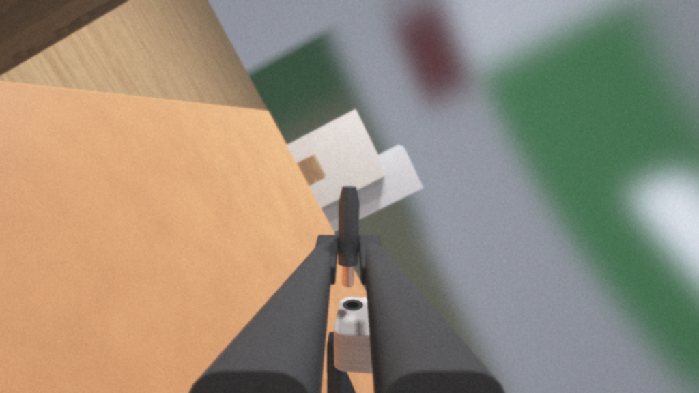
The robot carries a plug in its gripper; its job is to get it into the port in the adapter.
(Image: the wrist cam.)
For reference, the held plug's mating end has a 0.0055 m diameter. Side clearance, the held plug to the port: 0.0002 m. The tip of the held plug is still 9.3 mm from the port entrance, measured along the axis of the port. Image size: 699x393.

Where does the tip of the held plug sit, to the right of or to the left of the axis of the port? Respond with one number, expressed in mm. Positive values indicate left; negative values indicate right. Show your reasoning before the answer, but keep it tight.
Leading end at [347, 285], port at [352, 304]
Gap along the axis ≈ 9.3 mm
Pushed straight in, it lands at [347, 303]
Its miss has a component of 5.0 px left
Scale that way ≈ 2.11 px/mm
Offset = 5.0 / 2.11 = 2.4 mm
Answer: 2.4

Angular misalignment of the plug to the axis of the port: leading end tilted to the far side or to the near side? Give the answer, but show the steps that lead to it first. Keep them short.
If it were straight, the plug would be seen about 61° from end-on
It's seen about 67° from end-on
Its back end leans 67 - 61 = 6° to the far side, so its leading end points to the near side
Answer: near side

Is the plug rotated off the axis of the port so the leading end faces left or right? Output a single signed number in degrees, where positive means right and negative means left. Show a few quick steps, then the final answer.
Leading end at [347, 285]
30 mm back along its center line: [348, 223]
If it were straight, that would be at [347, 225]
The difference has a component of 0.9 px right
At about 2.21 px/mm, that's 0.9 / 2.21 = 0.4 mm
Its back end leans asin(0.4 / 30) = 1° that way, so its leading end points left
Answer: -1
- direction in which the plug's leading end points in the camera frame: [-0.01, 0.99, 0.17]
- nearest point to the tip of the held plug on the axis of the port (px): [352, 287]
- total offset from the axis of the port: 2.7 mm
